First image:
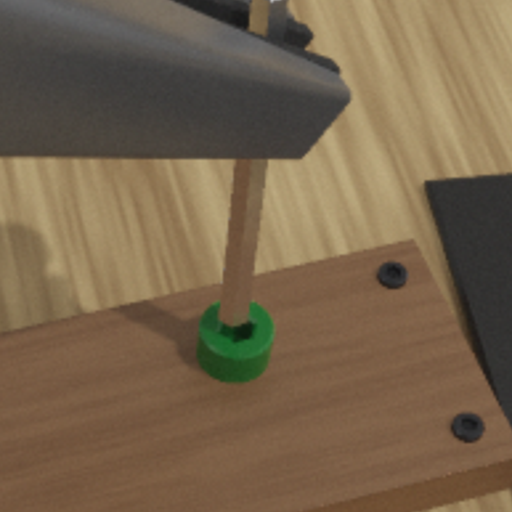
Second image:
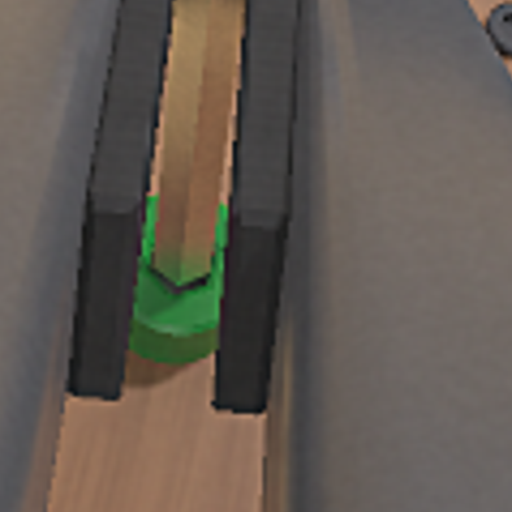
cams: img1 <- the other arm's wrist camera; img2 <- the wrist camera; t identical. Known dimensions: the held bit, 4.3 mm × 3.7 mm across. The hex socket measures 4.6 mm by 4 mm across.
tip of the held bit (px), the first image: [233, 315]
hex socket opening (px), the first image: [237, 326]
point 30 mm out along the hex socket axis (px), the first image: [261, 172]
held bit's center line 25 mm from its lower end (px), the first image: [249, 179]
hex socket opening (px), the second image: [181, 259]
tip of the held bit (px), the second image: [182, 255]
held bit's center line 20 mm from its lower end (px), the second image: [196, 126]
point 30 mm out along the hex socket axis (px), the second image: [229, 64]
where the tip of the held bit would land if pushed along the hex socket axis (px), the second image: [178, 270]
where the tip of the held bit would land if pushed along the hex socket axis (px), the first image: [231, 327]
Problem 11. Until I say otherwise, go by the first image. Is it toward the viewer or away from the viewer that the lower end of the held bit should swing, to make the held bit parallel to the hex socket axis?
away
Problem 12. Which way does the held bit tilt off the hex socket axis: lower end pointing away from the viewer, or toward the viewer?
toward
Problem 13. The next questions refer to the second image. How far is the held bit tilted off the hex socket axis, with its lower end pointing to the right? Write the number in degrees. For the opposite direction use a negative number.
3
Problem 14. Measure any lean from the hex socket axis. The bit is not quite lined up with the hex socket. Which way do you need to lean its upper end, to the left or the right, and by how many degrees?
To the right, 3°
